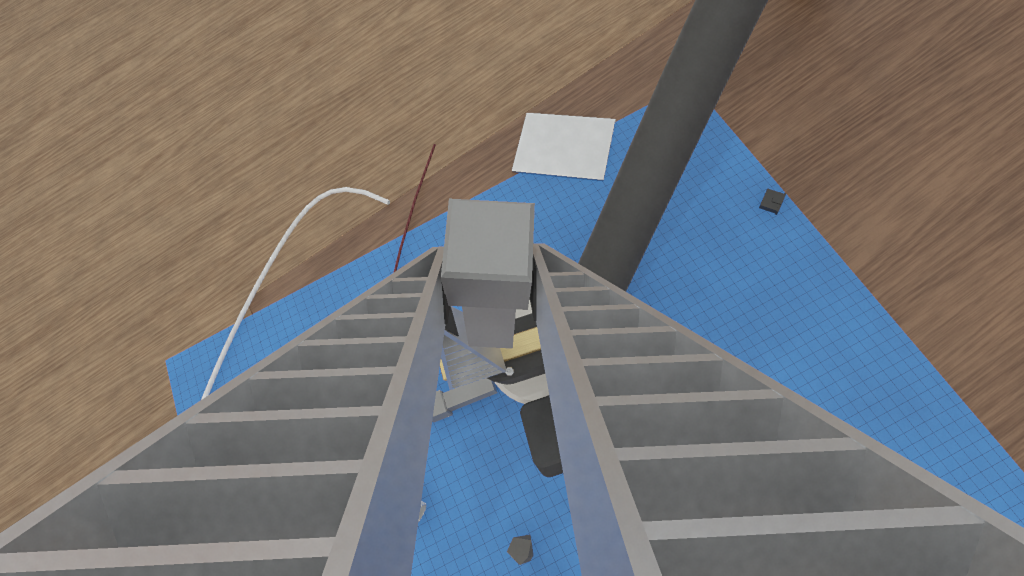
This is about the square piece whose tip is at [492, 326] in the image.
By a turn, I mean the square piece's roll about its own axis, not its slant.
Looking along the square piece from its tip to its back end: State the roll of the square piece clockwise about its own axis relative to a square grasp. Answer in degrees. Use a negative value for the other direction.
-5
